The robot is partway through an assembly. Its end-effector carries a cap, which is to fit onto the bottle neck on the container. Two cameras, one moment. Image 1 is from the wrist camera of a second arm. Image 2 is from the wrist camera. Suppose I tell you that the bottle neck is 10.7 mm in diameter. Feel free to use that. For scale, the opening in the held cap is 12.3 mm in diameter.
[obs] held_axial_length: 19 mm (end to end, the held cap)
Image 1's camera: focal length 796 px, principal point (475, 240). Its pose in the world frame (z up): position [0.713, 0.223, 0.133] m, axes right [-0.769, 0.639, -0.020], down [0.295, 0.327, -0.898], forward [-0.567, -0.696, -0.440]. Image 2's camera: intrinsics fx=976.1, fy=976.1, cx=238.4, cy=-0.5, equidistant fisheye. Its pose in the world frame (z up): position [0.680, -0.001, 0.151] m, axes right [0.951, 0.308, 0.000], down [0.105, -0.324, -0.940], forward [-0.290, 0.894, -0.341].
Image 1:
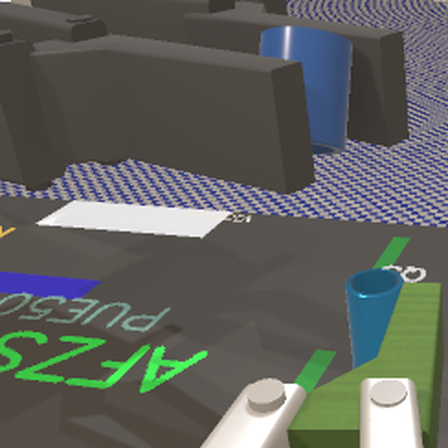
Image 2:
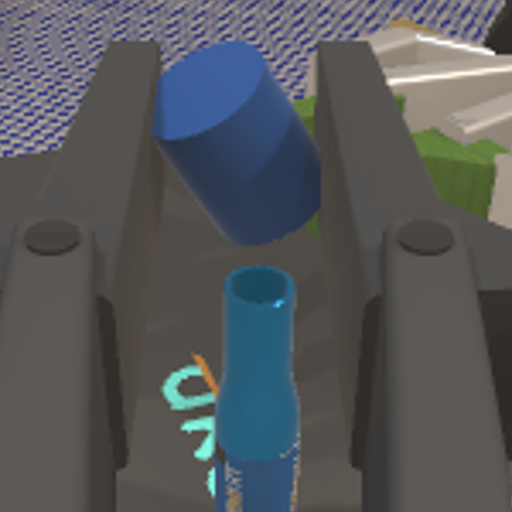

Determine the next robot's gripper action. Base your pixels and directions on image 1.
Swing the cap's tail end 10° to the left and 28° toward the viewer, pivoting on its lower end. Move the cap 11 mm to the right and 8 mm toward the viewer. Then guide it straight on.

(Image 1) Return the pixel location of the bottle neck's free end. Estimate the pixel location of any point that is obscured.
(374, 281)

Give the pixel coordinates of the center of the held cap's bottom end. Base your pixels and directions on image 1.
(299, 148)

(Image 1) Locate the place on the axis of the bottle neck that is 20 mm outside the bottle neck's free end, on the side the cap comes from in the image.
(365, 179)

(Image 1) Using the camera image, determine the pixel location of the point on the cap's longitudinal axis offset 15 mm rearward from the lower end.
(305, 64)

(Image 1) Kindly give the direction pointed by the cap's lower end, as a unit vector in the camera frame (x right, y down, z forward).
[-0.06, 1.00, -0.05]

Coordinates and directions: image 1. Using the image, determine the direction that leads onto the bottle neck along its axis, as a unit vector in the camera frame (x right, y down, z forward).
[0.02, 0.90, 0.44]

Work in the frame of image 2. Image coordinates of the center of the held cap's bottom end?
(273, 196)

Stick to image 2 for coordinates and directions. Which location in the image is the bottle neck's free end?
(259, 285)

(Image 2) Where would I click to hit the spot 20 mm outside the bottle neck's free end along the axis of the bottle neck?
(260, 169)

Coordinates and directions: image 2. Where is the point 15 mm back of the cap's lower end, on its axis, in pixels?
(217, 113)

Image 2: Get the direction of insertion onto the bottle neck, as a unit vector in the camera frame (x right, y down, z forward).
[0.00, 0.94, 0.34]

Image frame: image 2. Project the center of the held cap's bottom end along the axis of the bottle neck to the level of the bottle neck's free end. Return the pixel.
(270, 342)

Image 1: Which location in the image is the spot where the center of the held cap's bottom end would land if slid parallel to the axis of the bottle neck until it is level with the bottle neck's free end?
(314, 267)
